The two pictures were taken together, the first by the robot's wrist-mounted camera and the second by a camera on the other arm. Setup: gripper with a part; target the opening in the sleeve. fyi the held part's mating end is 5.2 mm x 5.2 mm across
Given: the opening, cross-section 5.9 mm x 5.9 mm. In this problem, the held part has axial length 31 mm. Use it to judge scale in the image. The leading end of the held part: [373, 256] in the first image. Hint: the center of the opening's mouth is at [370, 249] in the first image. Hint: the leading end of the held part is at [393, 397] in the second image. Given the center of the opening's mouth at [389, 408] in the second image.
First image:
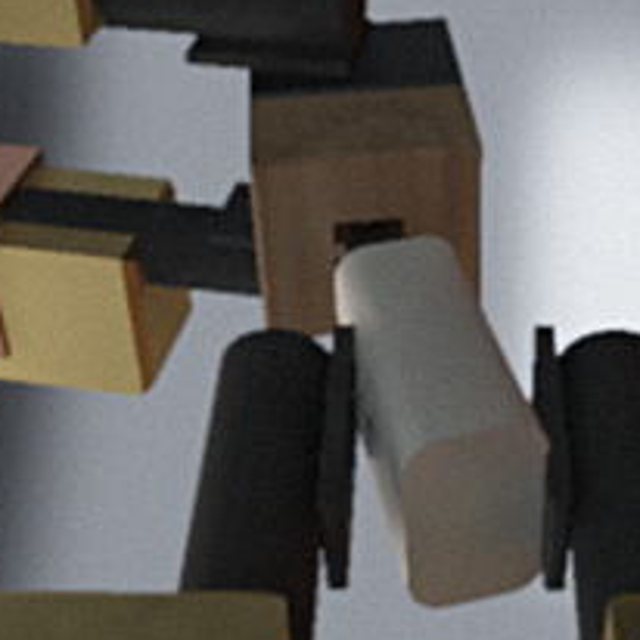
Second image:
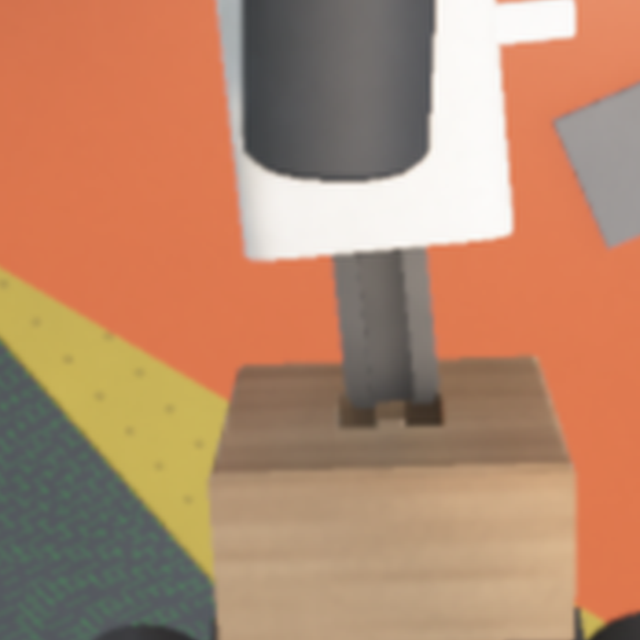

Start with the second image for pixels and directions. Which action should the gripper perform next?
Tilt the part's back end 4 degrees right and 8 degrees towards the camera, pivoting on its tip. Then slide it straight in.

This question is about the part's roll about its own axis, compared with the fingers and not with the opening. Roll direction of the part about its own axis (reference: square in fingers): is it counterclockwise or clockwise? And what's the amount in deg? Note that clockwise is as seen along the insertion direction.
1 degree counterclockwise
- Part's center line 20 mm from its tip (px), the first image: [434, 411]
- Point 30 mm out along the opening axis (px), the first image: [408, 534]
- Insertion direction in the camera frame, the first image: [-0.10, -0.51, 0.85]
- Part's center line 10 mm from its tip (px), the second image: [376, 222]
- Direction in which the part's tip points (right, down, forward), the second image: [0.10, 0.97, 0.20]
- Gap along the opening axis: 0.6 mm
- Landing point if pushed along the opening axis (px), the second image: [394, 407]
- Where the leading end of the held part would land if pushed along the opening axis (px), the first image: [373, 251]

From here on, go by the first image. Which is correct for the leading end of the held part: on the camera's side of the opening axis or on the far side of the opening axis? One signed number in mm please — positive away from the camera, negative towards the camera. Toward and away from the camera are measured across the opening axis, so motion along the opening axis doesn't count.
+0.3

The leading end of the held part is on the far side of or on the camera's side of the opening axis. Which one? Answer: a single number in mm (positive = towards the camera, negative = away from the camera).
-0.3

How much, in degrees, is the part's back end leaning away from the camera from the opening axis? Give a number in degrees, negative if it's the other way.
-3

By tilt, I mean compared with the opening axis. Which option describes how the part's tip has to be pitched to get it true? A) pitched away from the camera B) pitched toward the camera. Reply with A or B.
B
